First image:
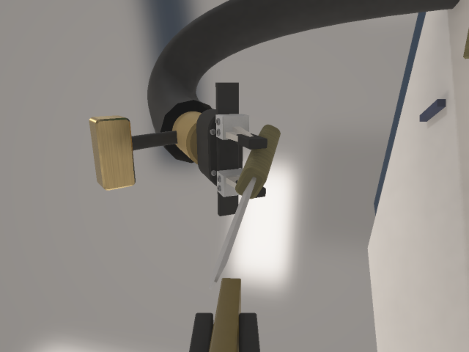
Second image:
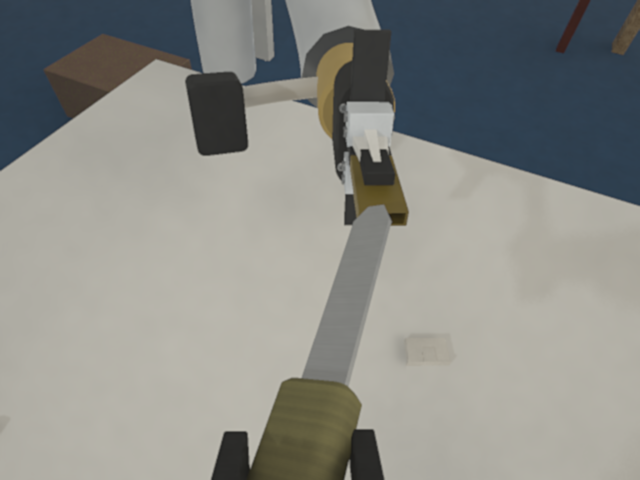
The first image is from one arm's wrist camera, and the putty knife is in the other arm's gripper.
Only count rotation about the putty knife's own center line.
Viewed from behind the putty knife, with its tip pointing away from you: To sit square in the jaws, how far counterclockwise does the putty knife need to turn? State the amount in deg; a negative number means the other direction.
-29
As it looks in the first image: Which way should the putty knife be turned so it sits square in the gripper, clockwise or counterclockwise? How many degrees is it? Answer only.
29° counterclockwise
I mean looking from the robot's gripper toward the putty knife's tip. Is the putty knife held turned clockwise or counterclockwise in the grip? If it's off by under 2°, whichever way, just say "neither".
counterclockwise
